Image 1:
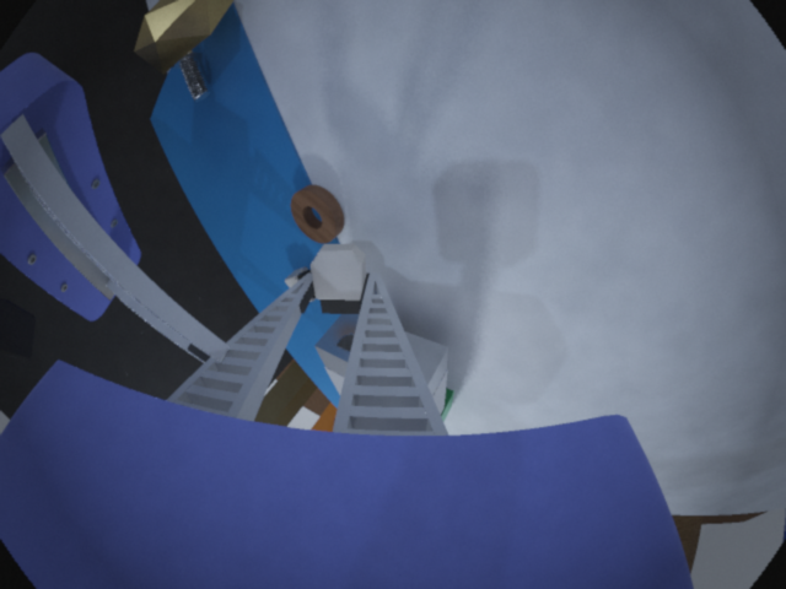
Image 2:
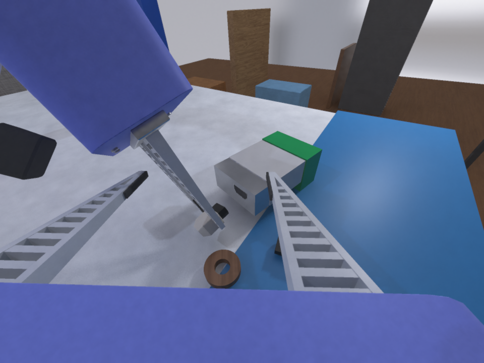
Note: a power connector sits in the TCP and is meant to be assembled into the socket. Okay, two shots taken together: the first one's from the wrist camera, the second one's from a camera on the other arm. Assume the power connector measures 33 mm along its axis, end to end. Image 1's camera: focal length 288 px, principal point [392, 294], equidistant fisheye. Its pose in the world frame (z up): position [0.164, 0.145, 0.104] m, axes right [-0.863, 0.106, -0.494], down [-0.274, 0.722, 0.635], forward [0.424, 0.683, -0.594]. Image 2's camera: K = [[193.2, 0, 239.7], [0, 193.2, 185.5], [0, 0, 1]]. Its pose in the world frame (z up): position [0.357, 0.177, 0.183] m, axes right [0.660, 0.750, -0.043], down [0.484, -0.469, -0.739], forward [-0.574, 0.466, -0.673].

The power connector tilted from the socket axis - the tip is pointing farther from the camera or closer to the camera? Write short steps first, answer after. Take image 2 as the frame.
If it were straight, the power connector would be seen about 70° from end-on
It's seen about 80° from end-on
Its tail end leans 80 - 70 = 10° farther from the camera, so its tip points closer to the camera
Answer: closer

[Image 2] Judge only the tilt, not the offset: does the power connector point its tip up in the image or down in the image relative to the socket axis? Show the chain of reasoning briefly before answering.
Tip at [223, 208]
30 mm back along its center line: [200, 229]
If it were straight, that would be at [198, 224]
The difference has a component of 5.4 px down in the image
At about 1.05 px/mm, that's 5.4 / 1.05 = 5.1 mm
Its tail end leans asin(5.1 / 30) = 10° that way, so its tip points up in the image
Answer: up

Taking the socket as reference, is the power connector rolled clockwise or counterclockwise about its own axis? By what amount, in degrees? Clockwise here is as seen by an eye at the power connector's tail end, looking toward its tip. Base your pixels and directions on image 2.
counterclockwise, 29°
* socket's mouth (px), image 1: [356, 345]
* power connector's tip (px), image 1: [343, 308]
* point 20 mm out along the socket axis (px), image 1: [348, 321]
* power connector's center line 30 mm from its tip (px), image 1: [337, 253]
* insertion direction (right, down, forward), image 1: [0.11, 0.72, 0.68]
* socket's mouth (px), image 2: [240, 192]
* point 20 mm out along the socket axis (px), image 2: [225, 201]
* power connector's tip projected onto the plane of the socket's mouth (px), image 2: [242, 195]
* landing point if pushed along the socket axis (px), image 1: [354, 340]
